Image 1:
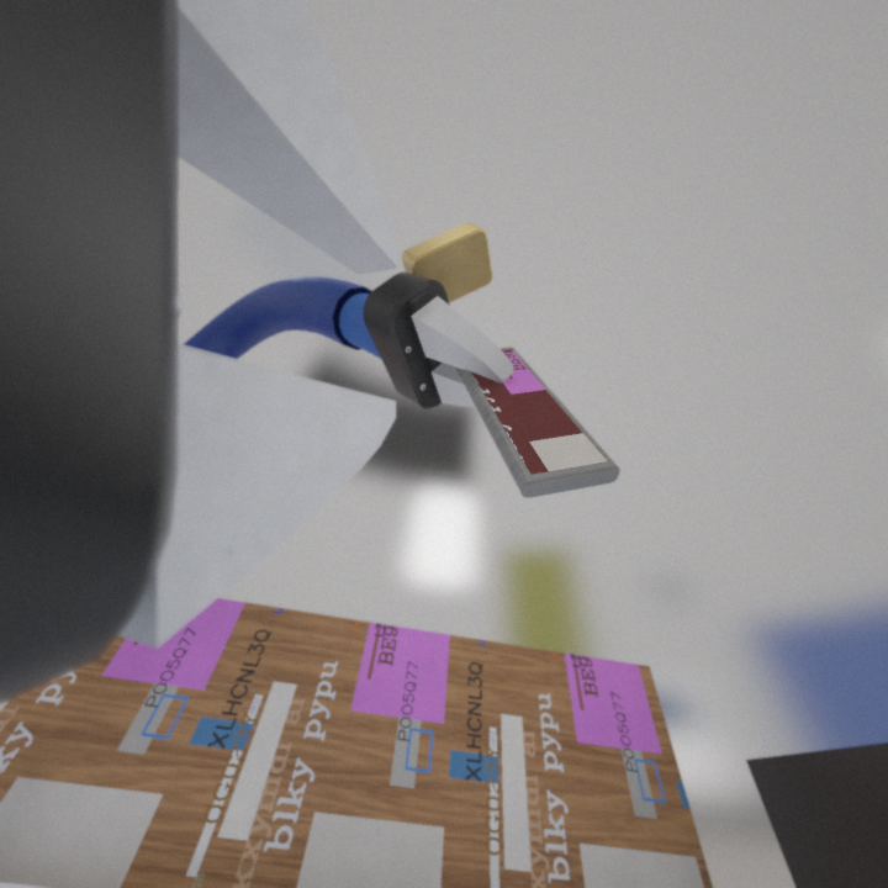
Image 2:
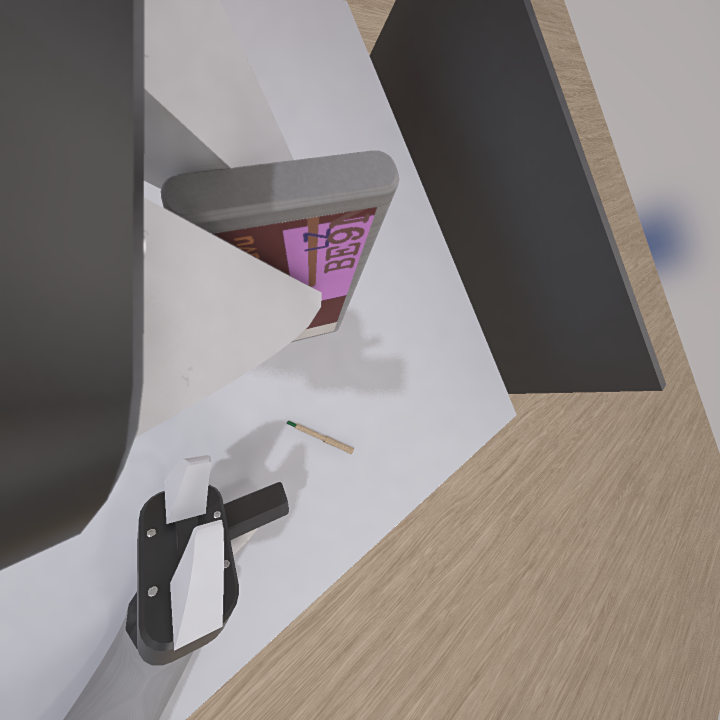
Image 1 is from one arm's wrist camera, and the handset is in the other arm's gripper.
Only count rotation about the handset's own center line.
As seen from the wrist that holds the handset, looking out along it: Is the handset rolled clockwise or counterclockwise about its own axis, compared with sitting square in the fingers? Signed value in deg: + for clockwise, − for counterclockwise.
-16
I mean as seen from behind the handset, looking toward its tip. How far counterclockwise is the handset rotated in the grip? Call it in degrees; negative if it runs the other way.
16
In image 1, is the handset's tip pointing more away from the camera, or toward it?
toward
